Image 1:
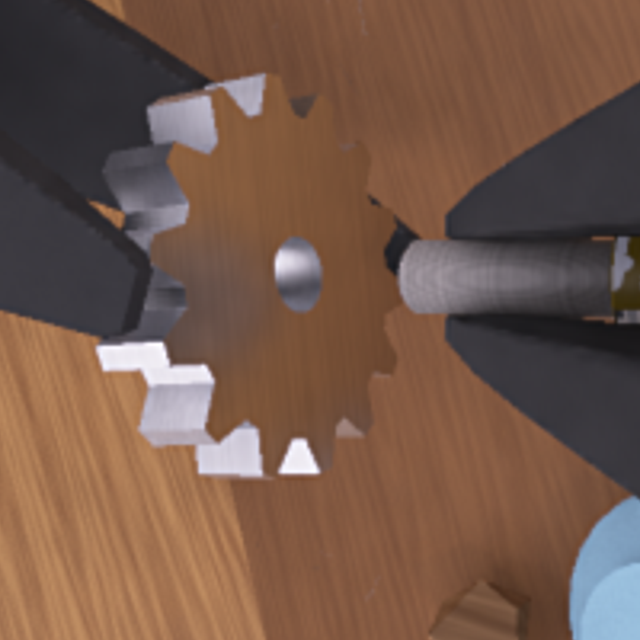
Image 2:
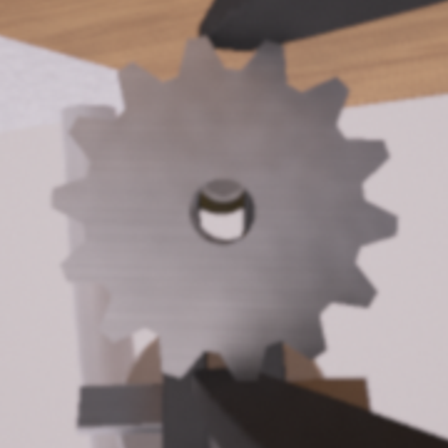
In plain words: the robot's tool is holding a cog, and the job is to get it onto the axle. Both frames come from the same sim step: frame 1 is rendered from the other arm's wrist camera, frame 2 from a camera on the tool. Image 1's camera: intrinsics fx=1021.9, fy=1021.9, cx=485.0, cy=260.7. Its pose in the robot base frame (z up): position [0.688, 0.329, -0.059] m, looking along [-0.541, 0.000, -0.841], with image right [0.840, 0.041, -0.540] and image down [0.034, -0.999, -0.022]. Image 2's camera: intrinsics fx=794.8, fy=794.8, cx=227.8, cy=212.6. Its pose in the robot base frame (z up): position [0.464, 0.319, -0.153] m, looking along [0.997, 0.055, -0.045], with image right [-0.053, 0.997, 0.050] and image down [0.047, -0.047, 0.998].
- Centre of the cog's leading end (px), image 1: (299, 274)
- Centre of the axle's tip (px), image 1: (414, 276)
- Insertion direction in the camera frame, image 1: [0.88, 0.00, -0.47]
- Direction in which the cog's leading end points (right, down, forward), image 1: [0.89, -0.09, -0.44]
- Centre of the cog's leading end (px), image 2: (226, 208)
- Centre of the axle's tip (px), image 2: (223, 175)
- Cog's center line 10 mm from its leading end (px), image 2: (222, 211)
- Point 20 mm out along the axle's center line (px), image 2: (225, 173)
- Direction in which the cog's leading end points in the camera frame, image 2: [0.07, -0.06, 1.00]
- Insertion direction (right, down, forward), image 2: [-0.02, -0.04, 1.00]
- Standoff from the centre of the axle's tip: 14.4 mm
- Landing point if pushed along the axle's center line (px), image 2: (225, 205)
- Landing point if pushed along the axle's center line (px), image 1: (390, 275)

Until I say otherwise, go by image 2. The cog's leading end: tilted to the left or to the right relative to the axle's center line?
Right

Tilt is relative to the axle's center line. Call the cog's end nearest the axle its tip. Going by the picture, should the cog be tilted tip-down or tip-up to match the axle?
tip-down

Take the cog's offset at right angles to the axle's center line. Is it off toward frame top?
No

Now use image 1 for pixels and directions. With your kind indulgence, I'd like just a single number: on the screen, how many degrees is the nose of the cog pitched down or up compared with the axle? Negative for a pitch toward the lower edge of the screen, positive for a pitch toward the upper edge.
+5°
